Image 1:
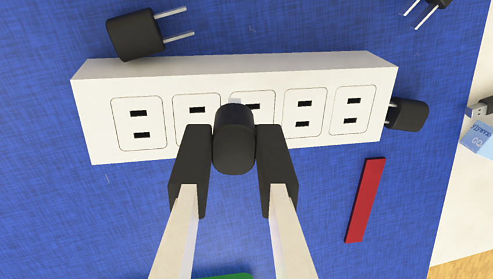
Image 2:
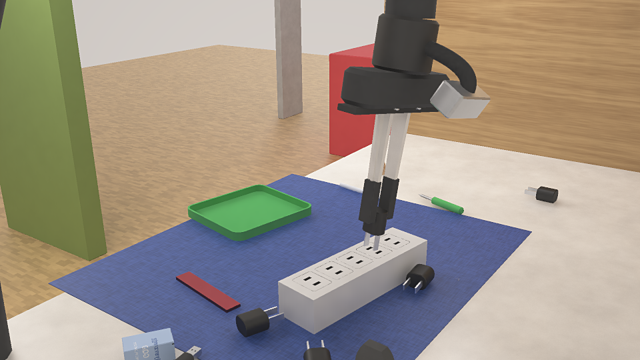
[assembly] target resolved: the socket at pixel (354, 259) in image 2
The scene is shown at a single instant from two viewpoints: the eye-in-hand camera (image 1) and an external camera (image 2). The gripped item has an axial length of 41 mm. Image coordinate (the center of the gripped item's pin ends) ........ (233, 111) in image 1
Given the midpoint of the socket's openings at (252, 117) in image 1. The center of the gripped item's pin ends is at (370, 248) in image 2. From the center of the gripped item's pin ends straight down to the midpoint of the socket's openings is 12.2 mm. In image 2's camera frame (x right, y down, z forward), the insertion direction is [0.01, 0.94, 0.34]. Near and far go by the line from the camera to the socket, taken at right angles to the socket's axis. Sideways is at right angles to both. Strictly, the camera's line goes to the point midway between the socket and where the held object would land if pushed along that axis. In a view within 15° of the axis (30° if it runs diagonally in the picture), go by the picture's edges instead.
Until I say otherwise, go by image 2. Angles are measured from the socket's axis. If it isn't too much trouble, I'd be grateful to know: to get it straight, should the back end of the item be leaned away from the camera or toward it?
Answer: Toward

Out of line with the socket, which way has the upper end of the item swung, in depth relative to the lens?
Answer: Away from the lens

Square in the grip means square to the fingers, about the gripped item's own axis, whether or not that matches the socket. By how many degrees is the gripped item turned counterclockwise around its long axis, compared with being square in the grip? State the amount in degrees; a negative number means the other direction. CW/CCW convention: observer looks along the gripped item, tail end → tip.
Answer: -2

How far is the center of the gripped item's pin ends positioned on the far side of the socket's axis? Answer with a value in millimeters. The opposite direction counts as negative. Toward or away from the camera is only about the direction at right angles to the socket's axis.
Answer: 2.6
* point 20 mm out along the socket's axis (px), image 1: (260, 134)
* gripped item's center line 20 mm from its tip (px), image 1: (233, 128)
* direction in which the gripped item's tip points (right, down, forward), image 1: [-0.03, -0.46, 0.89]
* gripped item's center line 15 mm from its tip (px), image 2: (372, 234)
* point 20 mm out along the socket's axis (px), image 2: (354, 241)
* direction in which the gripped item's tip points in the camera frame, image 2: [-0.13, 0.95, 0.27]
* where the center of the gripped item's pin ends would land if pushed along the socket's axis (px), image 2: (370, 259)
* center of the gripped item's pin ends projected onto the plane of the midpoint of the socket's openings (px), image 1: (230, 101)
